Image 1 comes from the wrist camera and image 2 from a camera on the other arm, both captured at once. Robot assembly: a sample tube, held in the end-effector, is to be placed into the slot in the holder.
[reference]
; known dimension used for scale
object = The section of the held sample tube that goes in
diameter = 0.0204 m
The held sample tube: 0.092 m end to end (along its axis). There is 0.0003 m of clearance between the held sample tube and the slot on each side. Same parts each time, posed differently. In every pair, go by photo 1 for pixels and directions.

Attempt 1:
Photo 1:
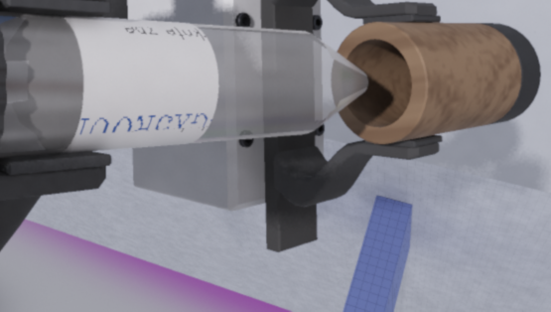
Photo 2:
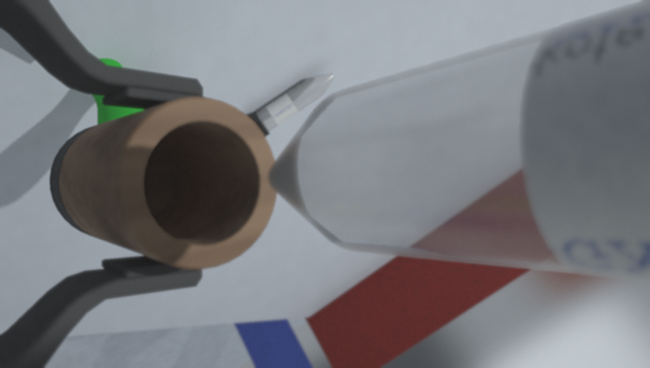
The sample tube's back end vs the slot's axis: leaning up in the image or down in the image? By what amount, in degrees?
3 deg up
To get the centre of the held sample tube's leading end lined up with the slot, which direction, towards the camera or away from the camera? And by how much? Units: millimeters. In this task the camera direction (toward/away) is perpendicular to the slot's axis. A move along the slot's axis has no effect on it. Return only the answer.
6 mm away
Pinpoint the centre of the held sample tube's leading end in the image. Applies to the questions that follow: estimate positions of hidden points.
(358, 82)
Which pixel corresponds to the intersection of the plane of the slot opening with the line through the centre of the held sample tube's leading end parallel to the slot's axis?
(396, 79)
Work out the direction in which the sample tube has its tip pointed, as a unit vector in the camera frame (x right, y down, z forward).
[0.77, 0.00, 0.64]
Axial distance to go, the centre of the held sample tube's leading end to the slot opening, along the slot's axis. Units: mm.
13 mm

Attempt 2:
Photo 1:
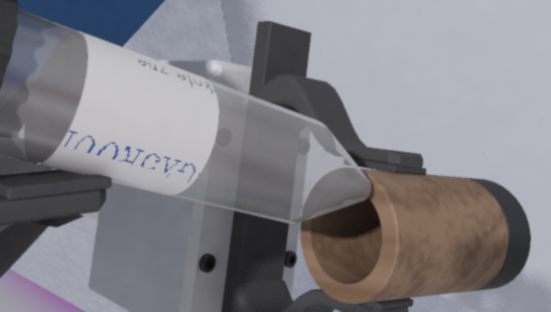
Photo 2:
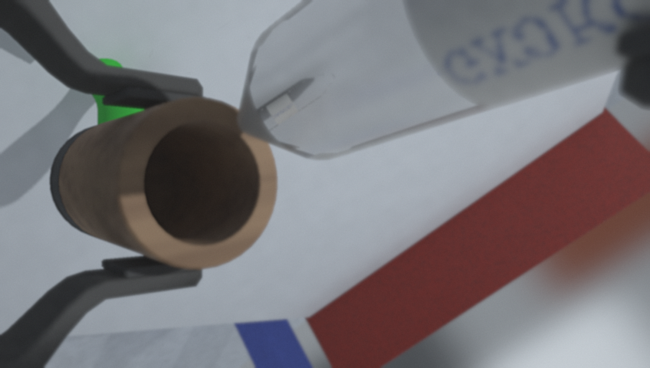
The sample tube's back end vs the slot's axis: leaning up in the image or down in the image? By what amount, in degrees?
9 deg up
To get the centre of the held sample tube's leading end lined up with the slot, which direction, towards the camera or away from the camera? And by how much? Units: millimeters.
8 mm away
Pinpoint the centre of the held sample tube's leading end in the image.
(361, 188)
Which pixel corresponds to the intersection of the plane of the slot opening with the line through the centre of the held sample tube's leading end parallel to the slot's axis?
(372, 189)
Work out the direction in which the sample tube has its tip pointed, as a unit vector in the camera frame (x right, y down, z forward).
[0.76, 0.30, 0.57]
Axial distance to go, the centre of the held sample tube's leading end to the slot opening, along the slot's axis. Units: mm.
3 mm

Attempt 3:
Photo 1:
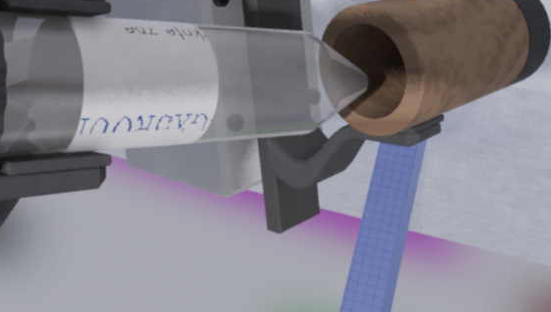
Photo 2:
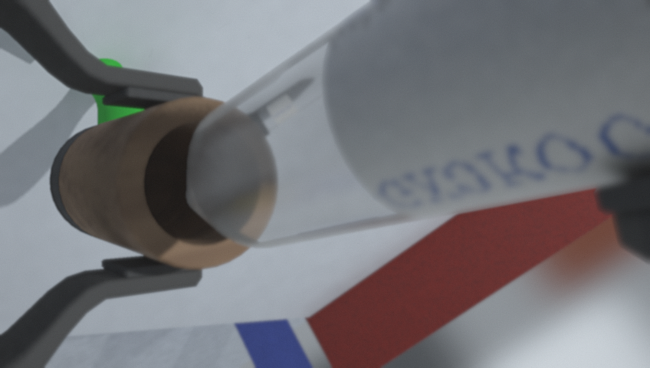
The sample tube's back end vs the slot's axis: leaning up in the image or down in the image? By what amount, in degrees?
11 deg up
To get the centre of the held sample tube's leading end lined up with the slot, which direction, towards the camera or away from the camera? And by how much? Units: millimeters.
2 mm towards
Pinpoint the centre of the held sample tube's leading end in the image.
(358, 82)
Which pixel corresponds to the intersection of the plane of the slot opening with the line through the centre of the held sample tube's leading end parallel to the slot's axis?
(362, 81)
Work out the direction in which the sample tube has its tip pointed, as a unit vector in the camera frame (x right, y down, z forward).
[0.77, 0.00, 0.64]
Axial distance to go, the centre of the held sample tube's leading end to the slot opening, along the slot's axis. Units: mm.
1 mm

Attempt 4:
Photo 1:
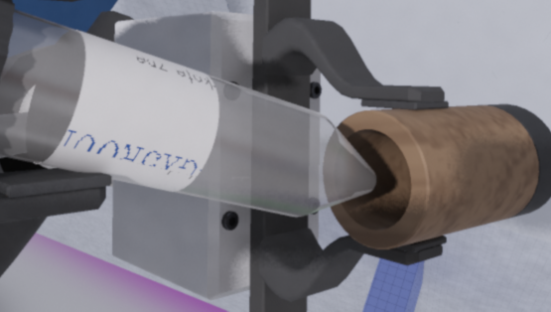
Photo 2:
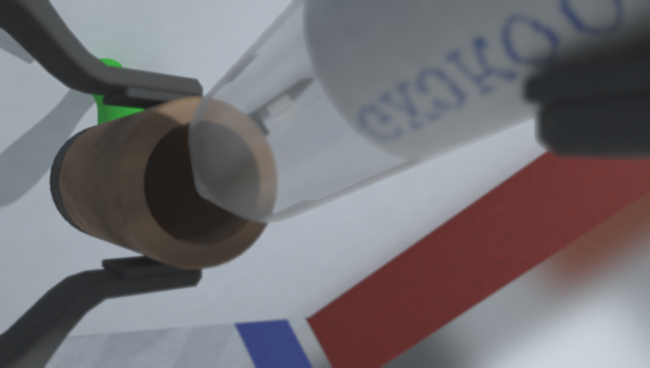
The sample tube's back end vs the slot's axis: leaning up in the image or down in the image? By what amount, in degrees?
16 deg up
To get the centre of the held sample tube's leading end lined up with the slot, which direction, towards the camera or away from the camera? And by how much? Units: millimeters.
0 mm
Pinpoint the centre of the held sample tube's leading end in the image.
(366, 180)
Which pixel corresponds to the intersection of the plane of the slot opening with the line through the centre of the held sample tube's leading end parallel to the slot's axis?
(370, 180)
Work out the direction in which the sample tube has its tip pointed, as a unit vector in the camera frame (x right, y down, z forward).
[0.78, 0.28, 0.56]
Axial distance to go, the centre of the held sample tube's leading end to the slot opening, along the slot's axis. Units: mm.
1 mm

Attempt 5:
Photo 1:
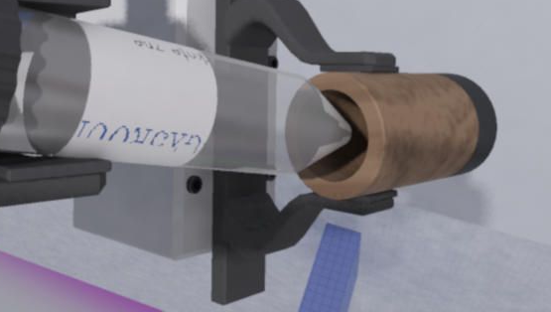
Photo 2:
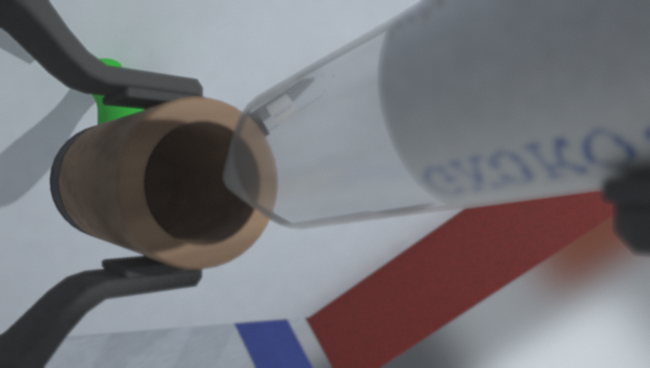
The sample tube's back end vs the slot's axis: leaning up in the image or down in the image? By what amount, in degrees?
9 deg up
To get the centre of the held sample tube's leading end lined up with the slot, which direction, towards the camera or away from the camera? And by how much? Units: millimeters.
5 mm away
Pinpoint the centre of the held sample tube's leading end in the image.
(342, 133)
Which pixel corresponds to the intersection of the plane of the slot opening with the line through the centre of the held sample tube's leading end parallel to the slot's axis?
(347, 132)
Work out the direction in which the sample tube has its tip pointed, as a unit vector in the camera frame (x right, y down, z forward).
[0.72, 0.16, 0.68]
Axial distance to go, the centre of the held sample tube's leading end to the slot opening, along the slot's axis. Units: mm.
2 mm

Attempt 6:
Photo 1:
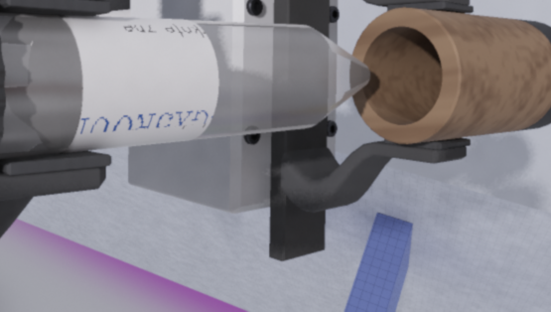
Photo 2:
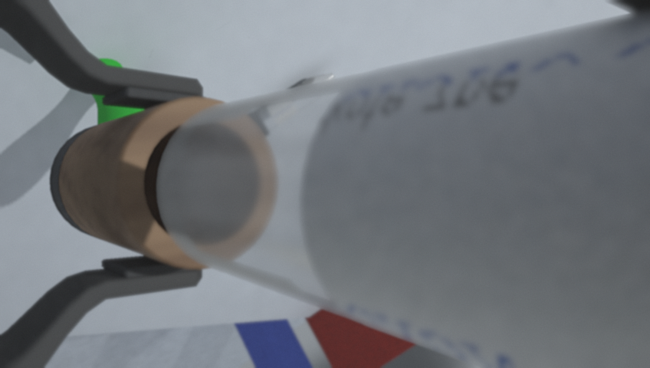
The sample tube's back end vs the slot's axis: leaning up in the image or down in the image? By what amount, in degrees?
1 deg down
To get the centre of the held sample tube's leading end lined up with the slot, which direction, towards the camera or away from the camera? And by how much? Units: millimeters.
6 mm towards
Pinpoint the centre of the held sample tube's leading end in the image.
(360, 74)
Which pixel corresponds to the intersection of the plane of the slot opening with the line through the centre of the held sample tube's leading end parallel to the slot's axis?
(375, 74)
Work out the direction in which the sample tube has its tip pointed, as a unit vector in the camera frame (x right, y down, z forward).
[0.77, -0.02, 0.63]
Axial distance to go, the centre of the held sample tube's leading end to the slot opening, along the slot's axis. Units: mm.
5 mm
